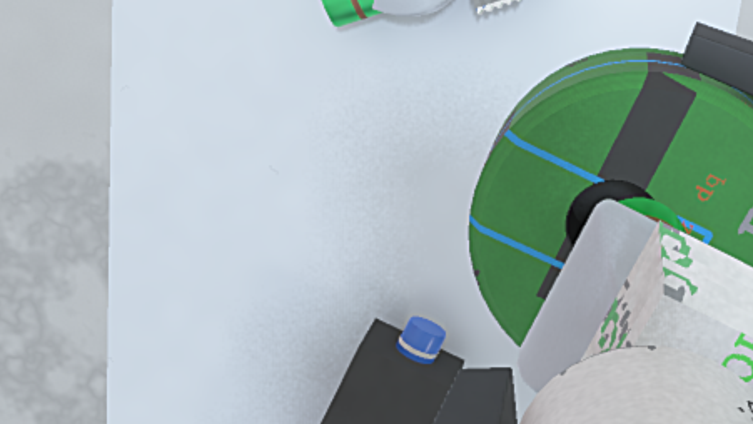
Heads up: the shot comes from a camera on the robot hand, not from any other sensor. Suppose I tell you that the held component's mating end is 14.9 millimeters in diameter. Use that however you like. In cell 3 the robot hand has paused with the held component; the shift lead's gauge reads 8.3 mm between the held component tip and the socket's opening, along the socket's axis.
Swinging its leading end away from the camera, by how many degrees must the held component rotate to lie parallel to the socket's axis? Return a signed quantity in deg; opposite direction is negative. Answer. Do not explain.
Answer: -2

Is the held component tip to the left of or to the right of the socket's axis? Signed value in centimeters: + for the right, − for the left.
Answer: 0.37

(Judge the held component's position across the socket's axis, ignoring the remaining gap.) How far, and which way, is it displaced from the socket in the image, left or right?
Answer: 3.7 mm right

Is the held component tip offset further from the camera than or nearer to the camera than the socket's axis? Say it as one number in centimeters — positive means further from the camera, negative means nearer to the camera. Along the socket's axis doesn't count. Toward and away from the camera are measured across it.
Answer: -0.04
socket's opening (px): [614, 226]
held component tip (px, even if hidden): [638, 243]
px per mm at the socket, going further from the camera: 5.9
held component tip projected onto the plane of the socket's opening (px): [637, 224]
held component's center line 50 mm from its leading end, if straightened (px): [644, 415]
